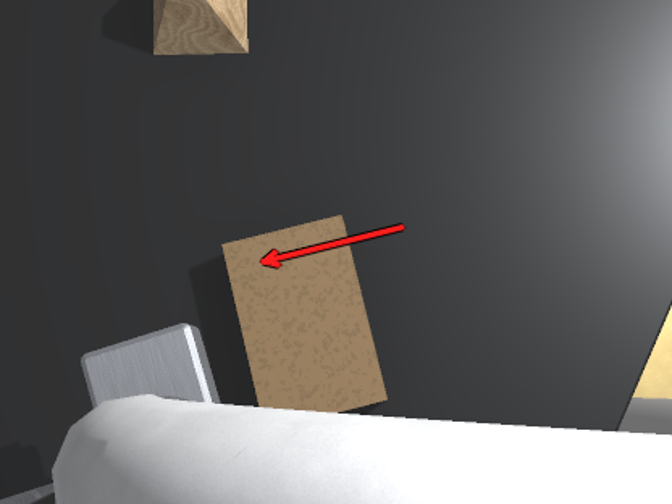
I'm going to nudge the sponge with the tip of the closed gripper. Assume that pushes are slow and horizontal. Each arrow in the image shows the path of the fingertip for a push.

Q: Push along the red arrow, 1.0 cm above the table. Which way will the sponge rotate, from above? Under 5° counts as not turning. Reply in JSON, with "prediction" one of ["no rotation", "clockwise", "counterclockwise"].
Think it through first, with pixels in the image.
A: The push goes from [401, 227] to [264, 261].
In the image, it goes mostly left.
The center of mass is at [305, 323].
The push's line passes above the center of mass.
Pushing left, above the center of mass, turns it counterclockwise.
Answer: {"prediction": "counterclockwise"}
